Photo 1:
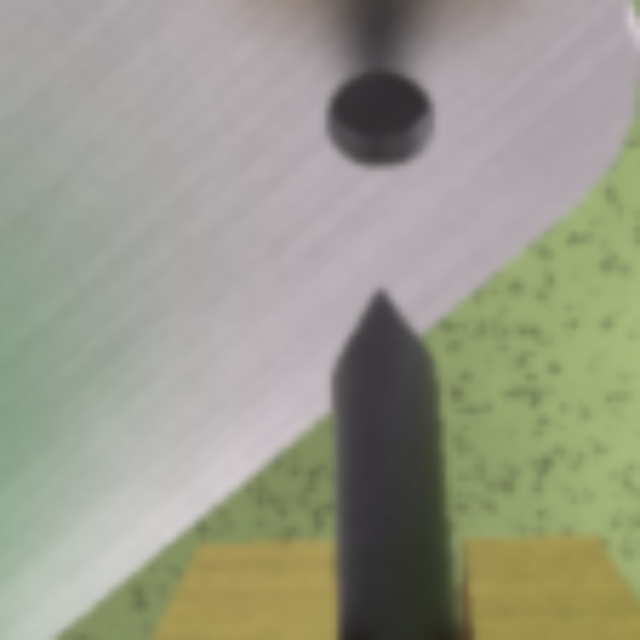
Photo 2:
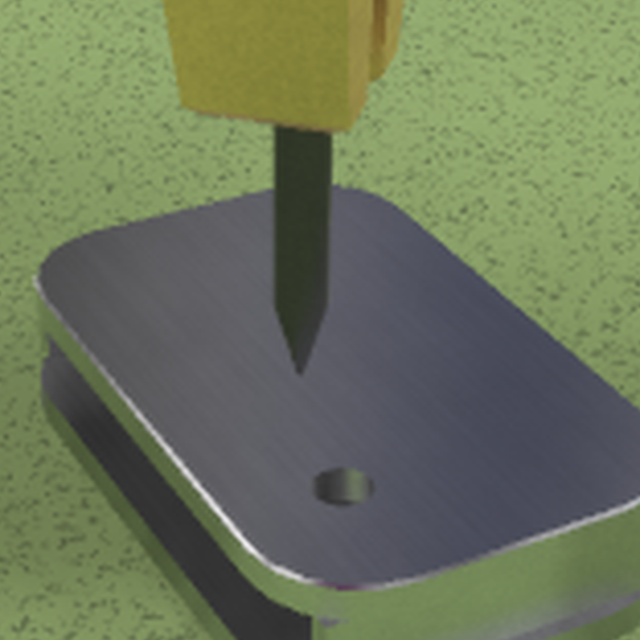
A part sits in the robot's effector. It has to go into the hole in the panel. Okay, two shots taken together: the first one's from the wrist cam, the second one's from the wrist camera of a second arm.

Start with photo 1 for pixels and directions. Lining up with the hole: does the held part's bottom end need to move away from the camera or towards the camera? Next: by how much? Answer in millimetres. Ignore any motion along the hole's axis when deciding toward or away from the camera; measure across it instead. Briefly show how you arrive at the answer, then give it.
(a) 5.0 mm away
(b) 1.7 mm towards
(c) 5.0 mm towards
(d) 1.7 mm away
Photo 1: tip at (380, 296), hole at (380, 120)
Photo 2: tip at (300, 372), hole at (342, 487)
Let g be the gap along the axis, d the offset away from photo 1's camera, and s the offset to the right in photo 1
s ≈ -0.2 mm
In photo 1 it looks 10.6 mm out along the axis: 0.45 g + 0.89 d = 10.6
In photo 2 it looks 11.9 mm out along the axis: 0.81 g + 0.14 d - 0.57 s = 11.9
Solving: g = 13.7 mm, d = 5.0 mm
=> c
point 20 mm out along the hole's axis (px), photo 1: (383, 278)
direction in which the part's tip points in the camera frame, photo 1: [0.00, -0.52, 0.86]
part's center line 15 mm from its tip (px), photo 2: (301, 249)
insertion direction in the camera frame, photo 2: [0.01, 0.90, 0.44]
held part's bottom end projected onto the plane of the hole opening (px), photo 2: (298, 478)
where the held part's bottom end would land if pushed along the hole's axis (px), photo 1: (378, 187)
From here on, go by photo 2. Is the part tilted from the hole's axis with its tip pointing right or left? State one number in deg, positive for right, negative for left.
0
